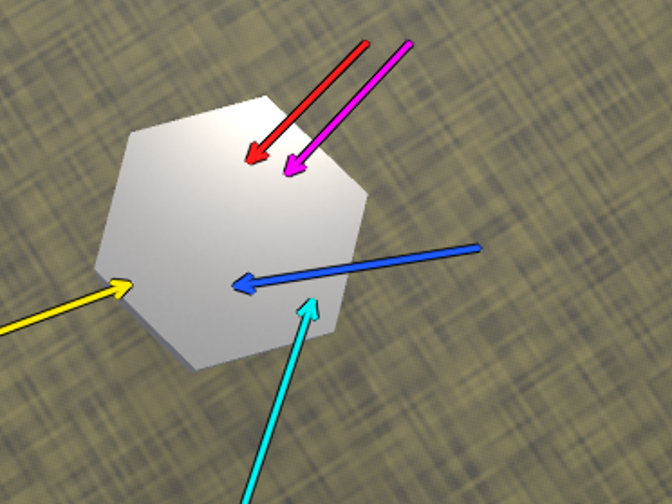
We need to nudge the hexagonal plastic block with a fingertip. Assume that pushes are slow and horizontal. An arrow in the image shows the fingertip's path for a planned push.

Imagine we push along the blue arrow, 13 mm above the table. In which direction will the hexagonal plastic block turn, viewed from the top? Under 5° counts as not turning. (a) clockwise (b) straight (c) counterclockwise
a

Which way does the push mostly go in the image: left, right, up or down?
left

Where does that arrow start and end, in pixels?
From (478, 247) to (236, 285)
